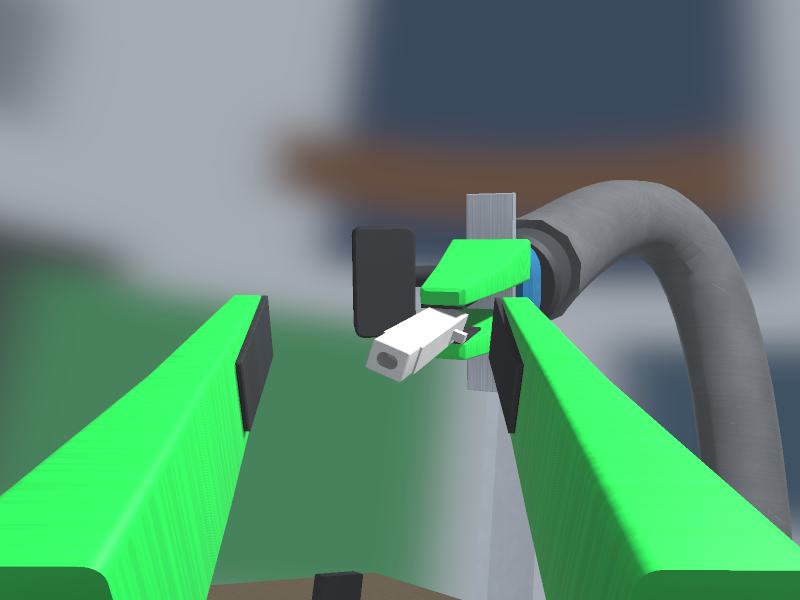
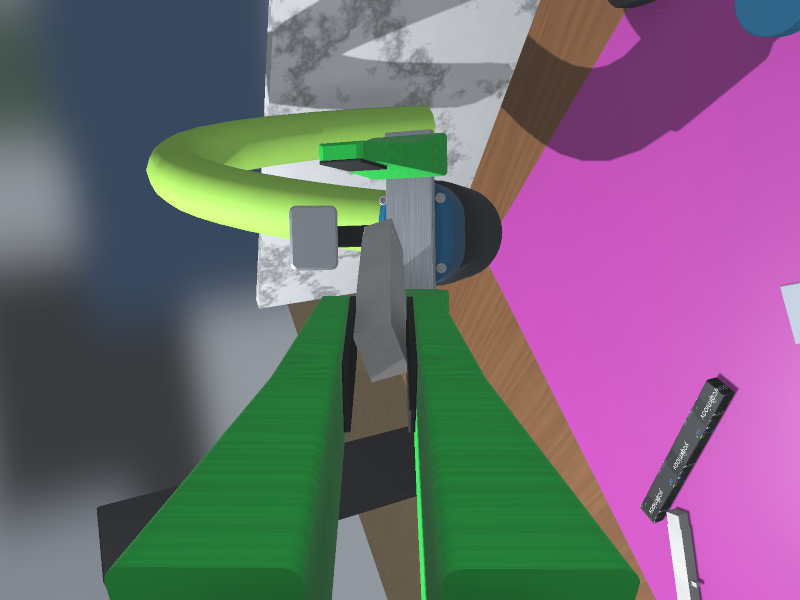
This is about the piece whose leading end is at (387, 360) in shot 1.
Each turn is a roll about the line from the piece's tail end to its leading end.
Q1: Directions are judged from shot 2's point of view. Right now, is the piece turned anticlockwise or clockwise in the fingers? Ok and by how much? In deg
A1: 19° anticlockwise
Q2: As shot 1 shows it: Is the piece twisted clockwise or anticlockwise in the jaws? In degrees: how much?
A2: 19° clockwise
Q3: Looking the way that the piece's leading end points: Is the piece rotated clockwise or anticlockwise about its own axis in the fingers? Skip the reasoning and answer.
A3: Anticlockwise
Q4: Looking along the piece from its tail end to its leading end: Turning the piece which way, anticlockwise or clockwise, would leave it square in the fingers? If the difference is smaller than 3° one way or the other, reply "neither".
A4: Clockwise
